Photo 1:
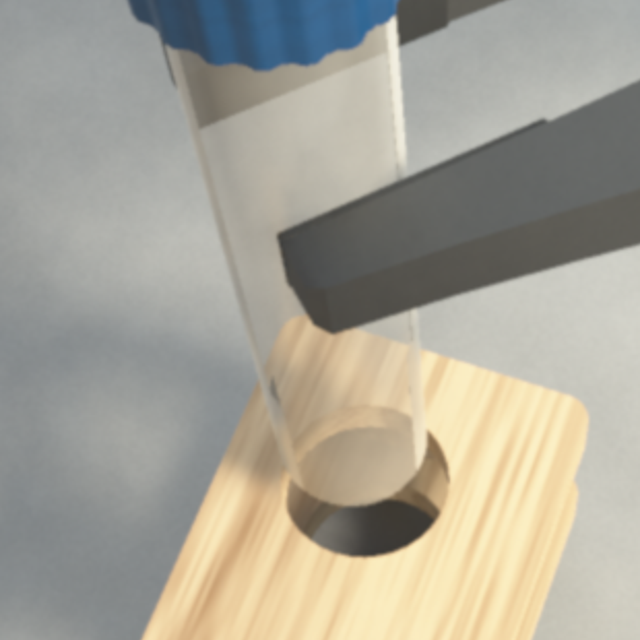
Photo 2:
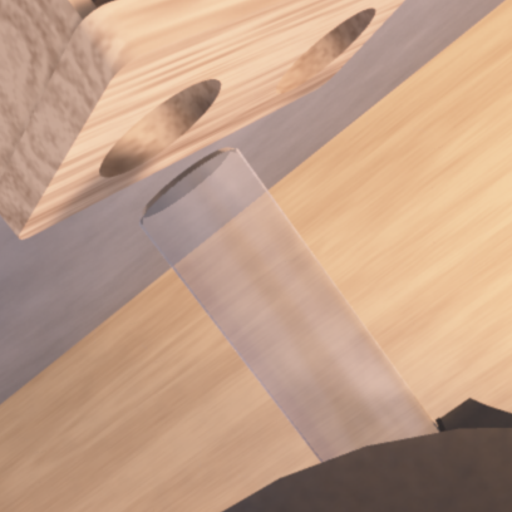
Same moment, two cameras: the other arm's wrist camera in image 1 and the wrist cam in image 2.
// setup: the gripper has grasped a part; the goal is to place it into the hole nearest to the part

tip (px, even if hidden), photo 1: (353, 441)
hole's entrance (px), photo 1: (365, 480)
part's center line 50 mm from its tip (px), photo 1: (315, 227)
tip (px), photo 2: (185, 183)
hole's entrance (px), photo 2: (160, 130)
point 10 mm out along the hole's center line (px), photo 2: (199, 182)
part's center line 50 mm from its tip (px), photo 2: (363, 423)
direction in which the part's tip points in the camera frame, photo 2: [-0.59, -0.78, -0.19]
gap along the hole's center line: 8.7 mm
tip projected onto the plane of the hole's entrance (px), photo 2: (151, 137)
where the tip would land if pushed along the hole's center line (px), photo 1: (358, 469)
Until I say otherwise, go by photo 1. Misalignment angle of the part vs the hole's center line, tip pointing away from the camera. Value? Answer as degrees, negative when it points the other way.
0
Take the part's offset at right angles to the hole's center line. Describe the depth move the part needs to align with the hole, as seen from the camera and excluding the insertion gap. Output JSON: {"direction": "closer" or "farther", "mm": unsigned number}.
{"direction": "closer", "mm": 1.8}
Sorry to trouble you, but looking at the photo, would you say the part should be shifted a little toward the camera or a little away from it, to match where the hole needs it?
toward
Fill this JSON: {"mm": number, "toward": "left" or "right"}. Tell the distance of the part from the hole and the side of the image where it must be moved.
{"mm": 0.8, "toward": "right"}
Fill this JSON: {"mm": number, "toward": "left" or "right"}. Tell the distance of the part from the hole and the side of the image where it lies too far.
{"mm": 0.8, "toward": "left"}
